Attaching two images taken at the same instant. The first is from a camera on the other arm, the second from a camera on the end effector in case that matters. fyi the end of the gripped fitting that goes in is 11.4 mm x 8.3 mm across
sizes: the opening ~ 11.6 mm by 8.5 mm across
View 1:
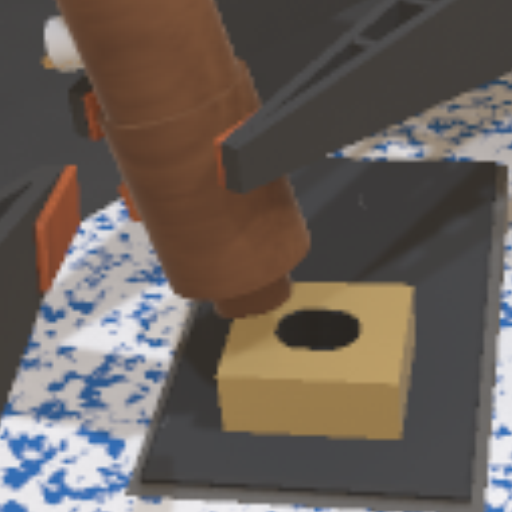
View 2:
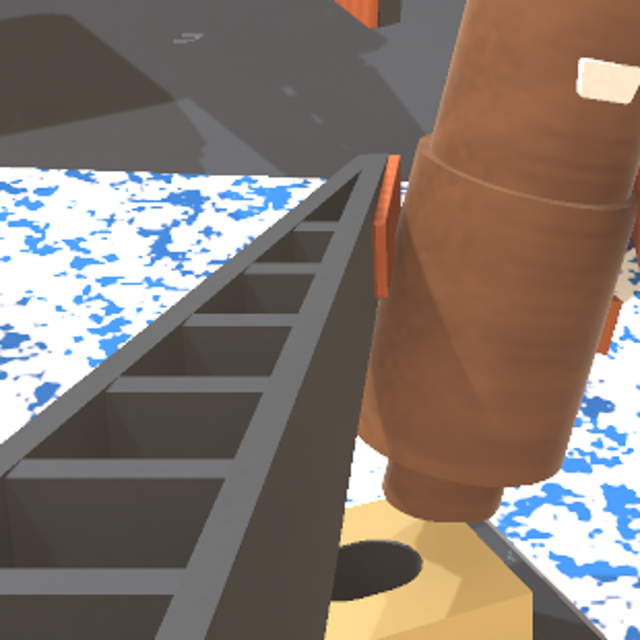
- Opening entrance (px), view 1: (318, 329)
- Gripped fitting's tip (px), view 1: (255, 300)
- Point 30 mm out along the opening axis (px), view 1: (301, 144)
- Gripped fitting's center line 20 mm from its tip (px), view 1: (205, 175)
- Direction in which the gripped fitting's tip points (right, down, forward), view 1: [0.31, 0.84, 0.45]
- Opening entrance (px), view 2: (358, 569)
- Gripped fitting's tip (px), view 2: (439, 500)
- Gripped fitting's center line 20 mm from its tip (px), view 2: (494, 301)
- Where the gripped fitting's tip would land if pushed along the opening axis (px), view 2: (440, 545)
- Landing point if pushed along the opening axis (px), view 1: (258, 327)
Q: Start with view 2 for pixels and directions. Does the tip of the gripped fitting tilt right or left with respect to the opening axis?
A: Left
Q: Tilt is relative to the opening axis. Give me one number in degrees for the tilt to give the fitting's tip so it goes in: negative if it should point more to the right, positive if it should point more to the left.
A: -15°
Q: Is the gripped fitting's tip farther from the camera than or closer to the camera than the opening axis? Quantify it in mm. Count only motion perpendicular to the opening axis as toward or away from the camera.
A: 3.5 mm farther
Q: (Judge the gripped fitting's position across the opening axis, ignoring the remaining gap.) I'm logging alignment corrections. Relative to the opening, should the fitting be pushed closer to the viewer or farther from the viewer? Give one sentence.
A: It should be pushed closer to the viewer.
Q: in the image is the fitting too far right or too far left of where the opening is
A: too far right
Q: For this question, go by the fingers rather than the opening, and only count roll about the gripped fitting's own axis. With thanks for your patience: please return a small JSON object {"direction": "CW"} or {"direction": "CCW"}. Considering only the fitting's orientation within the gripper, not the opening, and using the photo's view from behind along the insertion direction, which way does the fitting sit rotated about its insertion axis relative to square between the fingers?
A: {"direction": "CCW"}
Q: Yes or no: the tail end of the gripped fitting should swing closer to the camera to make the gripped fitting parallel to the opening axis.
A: Yes
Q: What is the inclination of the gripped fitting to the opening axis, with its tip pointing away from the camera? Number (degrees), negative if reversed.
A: -2
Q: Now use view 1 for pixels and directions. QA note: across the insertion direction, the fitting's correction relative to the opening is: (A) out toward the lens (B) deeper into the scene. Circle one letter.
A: A
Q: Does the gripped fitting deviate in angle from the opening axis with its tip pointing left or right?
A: Right
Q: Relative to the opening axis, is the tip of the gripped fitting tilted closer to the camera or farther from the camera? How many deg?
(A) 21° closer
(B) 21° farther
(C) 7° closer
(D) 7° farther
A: C
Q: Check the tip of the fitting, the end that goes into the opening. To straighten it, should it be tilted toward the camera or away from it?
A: Away from it
